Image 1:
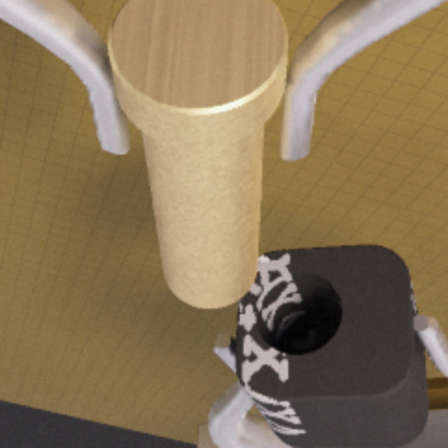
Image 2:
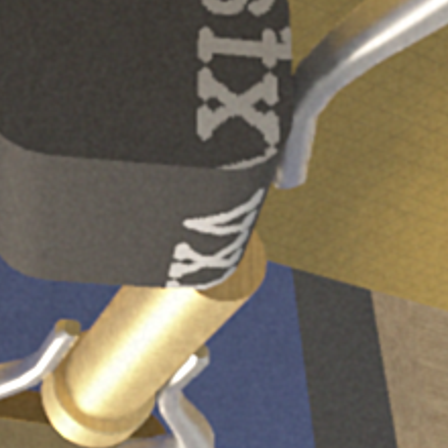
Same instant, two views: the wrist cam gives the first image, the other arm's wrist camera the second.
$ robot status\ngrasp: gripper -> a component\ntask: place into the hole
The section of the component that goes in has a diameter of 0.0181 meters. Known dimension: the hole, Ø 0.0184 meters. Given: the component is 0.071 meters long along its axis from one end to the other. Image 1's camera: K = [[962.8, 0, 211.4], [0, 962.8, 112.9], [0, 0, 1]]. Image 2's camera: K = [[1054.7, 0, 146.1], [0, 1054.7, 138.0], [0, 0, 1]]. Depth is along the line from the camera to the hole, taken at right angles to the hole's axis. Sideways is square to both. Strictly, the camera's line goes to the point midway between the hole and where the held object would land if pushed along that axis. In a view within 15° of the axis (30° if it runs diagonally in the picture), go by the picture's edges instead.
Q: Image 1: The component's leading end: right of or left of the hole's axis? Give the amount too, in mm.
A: 11 mm left
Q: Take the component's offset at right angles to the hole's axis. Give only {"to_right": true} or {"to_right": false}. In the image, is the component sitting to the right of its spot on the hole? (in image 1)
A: {"to_right": false}
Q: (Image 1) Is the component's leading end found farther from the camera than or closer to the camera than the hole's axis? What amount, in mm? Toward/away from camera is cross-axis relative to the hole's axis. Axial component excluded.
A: 6 mm farther
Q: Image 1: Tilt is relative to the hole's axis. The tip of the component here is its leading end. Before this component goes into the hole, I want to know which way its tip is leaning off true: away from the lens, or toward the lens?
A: Away from the lens
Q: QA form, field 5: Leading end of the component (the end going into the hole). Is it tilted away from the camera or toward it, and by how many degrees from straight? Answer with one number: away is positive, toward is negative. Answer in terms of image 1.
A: 8°
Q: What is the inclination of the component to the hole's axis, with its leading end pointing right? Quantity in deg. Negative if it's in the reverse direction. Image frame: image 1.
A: -11
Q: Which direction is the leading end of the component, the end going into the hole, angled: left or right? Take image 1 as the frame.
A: left
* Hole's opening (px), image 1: [298, 312]
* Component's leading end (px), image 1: [210, 263]
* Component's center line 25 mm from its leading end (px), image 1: [206, 202]
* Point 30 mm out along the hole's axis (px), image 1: [267, 246]
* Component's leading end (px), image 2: [216, 251]
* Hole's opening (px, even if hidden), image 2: [155, 175]
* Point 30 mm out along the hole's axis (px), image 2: [138, 264]
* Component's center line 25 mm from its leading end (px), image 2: [165, 311]
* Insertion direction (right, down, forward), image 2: [0.09, -0.54, -0.84]
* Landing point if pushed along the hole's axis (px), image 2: [240, 180]
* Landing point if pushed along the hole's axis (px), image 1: [239, 313]
